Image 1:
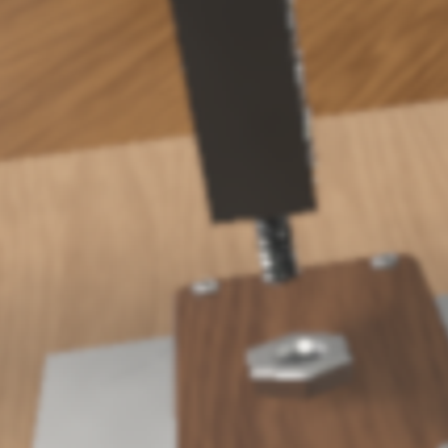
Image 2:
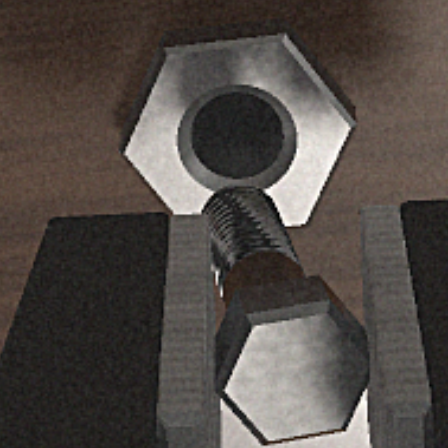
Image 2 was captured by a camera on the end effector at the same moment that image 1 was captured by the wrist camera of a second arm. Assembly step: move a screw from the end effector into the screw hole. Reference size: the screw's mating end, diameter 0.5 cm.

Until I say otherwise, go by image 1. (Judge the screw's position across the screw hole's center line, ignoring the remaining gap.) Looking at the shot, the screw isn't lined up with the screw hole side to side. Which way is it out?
Left
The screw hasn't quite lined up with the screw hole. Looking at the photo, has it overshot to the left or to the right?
It has overshot to the left.
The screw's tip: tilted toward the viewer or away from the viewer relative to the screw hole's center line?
away
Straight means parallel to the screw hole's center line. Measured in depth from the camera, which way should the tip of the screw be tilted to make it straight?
Toward the camera
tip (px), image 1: (282, 276)
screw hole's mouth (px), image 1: (299, 353)
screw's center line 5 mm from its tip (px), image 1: (276, 244)
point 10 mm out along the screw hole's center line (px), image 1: (288, 286)
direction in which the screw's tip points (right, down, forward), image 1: [0.08, 0.80, 0.60]
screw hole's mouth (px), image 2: (237, 140)
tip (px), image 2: (238, 219)
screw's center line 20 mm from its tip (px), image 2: (293, 365)
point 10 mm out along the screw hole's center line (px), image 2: (237, 200)
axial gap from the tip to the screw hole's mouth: 11.5 mm
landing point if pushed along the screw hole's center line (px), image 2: (238, 149)
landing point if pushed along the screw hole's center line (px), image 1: (294, 353)
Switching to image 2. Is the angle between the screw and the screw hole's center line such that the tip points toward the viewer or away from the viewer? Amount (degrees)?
away, 1°
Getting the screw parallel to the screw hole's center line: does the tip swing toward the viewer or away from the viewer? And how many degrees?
toward, 1°
